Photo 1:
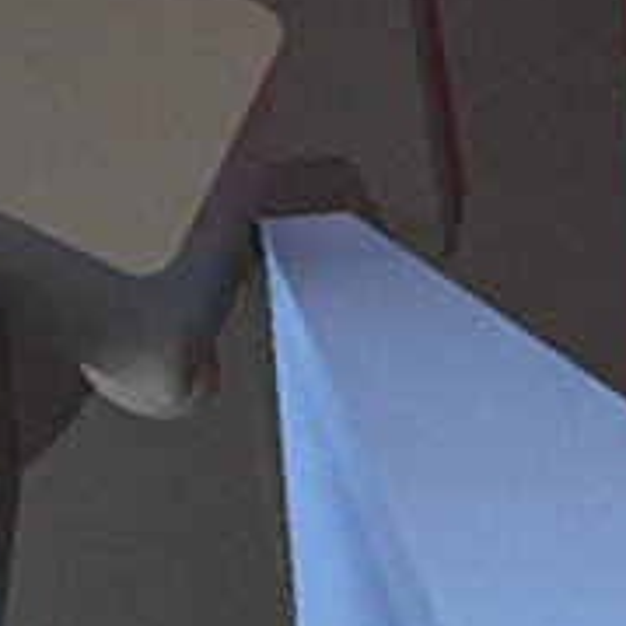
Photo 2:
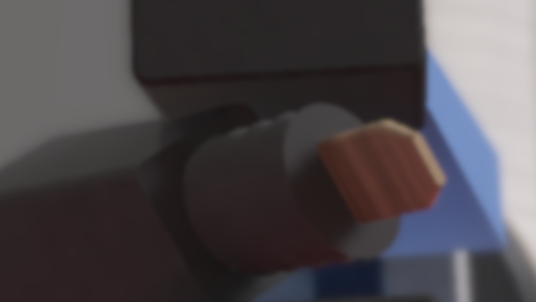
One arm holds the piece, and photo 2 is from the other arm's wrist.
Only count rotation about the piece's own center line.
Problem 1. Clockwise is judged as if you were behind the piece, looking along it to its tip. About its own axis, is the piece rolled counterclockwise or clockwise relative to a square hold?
Clockwise
